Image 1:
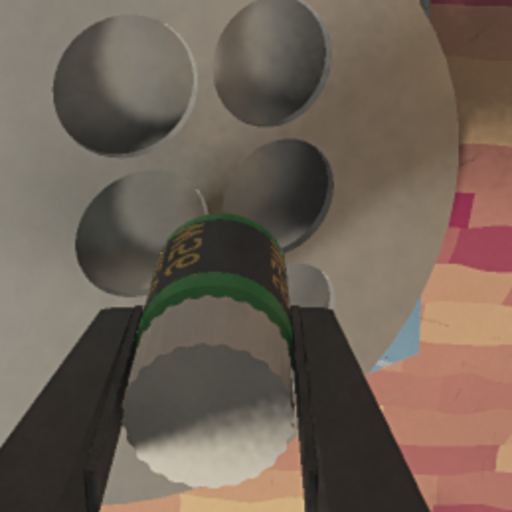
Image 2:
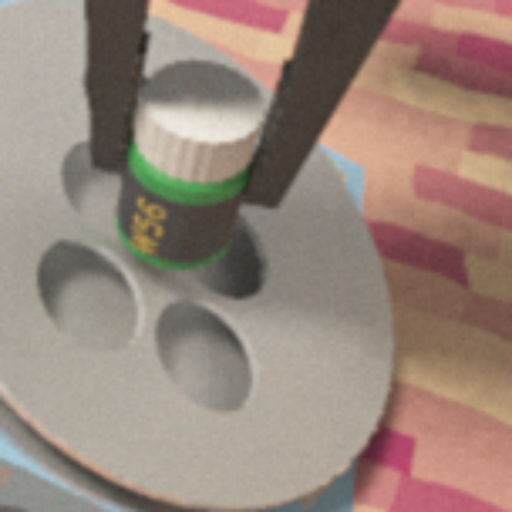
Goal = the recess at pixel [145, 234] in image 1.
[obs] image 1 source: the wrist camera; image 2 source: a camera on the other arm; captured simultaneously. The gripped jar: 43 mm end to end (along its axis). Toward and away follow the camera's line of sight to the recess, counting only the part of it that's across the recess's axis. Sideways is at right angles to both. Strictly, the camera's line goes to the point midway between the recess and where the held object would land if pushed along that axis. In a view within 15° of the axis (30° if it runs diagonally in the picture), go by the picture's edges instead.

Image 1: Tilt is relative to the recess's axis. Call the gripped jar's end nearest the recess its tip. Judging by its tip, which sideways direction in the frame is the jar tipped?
Right

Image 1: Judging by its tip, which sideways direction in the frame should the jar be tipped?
Left

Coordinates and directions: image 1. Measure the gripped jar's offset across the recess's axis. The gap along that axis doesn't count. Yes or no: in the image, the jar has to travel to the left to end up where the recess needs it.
Yes

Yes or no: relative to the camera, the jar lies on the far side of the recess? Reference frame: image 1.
Yes

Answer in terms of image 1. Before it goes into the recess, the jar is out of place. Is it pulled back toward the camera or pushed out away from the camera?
Pushed out

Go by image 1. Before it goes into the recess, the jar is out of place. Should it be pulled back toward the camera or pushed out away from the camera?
Pulled back

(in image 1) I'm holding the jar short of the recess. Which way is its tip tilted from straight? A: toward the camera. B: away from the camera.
B

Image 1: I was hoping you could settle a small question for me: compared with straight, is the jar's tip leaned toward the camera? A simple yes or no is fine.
No

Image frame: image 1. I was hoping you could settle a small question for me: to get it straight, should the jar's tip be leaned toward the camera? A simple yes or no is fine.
Yes
